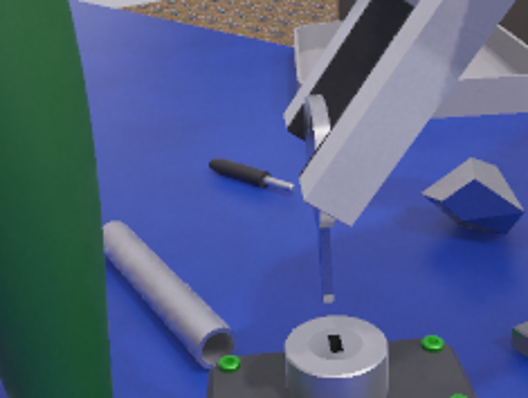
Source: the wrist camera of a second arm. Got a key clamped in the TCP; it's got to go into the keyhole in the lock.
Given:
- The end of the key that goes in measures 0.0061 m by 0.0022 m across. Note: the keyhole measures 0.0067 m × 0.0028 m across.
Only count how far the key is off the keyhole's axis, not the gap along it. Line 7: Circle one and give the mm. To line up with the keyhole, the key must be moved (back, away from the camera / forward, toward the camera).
Forward, toward the camera, 8 mm

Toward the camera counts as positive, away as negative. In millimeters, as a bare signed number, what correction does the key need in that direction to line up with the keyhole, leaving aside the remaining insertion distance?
8

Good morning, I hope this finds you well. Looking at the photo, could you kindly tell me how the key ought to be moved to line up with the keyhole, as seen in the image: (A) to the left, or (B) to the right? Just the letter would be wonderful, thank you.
B

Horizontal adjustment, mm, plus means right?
1 mm

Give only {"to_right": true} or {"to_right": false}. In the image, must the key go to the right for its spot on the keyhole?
{"to_right": true}

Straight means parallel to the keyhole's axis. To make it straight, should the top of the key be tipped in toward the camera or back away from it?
It should be tipped 4 degrees in toward the camera.

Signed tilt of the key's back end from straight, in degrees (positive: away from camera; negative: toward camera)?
+4°

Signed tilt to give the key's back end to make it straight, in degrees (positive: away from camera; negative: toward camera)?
-4°
